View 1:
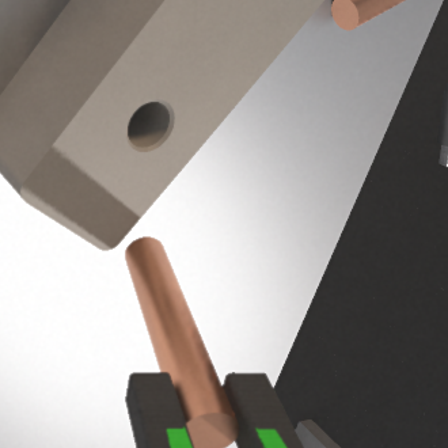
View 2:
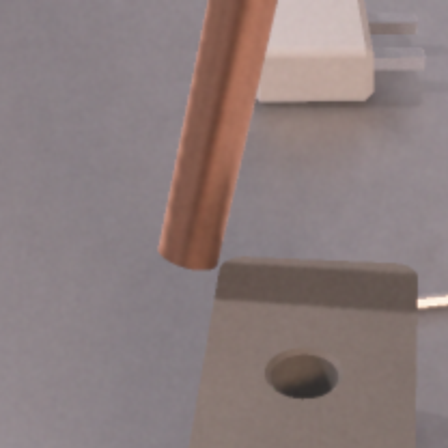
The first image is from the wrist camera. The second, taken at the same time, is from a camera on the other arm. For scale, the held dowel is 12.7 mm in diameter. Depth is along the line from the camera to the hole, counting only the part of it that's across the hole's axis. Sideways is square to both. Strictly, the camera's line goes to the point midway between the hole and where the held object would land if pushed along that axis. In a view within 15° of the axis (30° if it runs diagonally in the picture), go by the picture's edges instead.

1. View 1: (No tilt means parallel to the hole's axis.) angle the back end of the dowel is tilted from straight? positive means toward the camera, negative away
+15°
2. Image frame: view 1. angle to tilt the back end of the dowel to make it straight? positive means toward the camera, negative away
-15°
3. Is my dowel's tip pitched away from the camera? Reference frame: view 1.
Yes.
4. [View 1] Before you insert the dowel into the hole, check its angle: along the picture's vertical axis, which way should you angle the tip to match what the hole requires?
Down
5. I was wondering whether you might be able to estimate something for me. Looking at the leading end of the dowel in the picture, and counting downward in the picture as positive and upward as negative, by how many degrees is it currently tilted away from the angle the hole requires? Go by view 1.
-13°
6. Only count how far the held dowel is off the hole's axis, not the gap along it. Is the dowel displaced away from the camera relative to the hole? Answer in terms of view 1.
Yes
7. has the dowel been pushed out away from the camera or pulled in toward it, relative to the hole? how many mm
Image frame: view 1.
pushed out away from the camera, 27 mm
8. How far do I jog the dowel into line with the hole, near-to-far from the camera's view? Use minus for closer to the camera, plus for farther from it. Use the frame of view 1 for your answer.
-27 mm
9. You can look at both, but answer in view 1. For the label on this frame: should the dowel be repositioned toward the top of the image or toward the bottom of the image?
Top
